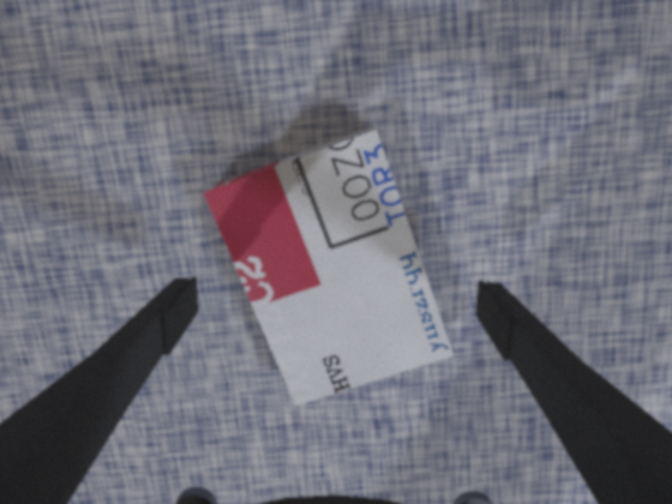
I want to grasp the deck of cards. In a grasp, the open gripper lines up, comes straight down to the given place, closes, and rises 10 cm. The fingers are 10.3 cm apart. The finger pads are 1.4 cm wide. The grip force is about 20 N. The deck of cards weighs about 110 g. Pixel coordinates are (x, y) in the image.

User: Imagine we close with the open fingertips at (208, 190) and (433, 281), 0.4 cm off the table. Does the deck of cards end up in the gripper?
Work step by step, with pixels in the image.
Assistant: Way in: a finger hits the deck of cards at (436, 306).
Answer: No
